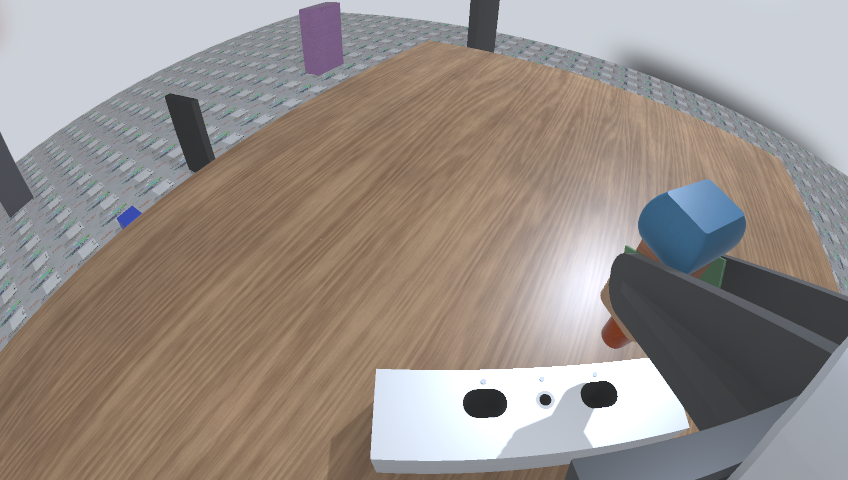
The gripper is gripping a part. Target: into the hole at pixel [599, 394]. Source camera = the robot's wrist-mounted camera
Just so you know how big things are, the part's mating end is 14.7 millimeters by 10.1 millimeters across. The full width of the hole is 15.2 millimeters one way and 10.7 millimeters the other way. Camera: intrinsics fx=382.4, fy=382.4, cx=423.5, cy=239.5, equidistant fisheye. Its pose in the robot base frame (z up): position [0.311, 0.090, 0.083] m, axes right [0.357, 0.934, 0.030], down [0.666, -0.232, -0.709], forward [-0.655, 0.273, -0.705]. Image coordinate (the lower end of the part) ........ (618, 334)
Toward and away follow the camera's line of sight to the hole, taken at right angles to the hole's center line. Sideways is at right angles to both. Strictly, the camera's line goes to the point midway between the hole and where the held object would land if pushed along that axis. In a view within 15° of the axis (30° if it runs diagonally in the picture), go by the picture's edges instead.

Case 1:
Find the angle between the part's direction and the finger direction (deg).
58°

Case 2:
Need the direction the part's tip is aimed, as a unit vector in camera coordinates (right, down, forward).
[0.00, 0.67, 0.74]

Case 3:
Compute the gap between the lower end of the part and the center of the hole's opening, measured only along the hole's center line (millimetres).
17 mm

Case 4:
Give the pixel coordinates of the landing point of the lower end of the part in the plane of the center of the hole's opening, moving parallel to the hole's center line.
(599, 357)

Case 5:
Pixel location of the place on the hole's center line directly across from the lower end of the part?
(620, 373)

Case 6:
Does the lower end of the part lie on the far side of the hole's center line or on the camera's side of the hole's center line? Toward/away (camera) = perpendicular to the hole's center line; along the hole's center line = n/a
far side

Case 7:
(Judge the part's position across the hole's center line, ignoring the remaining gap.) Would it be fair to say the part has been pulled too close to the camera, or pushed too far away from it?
pushed

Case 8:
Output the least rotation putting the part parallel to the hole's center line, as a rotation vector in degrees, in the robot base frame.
[-3, -2, 0]

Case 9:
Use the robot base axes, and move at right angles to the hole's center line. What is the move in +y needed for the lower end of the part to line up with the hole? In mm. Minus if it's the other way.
-9

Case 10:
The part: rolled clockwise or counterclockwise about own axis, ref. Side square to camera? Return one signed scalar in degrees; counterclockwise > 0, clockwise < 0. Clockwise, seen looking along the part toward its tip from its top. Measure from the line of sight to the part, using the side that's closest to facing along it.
-20

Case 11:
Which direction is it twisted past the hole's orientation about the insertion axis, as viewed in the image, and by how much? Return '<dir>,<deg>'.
counterclockwise,20

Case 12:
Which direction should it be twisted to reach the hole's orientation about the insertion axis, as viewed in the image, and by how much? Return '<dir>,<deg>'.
clockwise,20

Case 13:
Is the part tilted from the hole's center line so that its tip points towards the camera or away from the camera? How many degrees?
away, 3°

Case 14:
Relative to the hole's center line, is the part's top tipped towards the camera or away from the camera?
towards

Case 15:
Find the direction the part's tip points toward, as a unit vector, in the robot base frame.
[-0.03, 0.04, -1.00]

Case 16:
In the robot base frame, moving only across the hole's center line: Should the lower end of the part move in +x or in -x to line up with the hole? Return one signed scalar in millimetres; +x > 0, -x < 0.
+13

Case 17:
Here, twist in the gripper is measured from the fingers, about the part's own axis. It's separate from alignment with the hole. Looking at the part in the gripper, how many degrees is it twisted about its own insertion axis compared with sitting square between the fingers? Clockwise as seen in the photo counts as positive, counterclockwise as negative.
-20°

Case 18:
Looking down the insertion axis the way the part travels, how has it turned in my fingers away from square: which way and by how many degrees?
Counterclockwise, 20 degrees
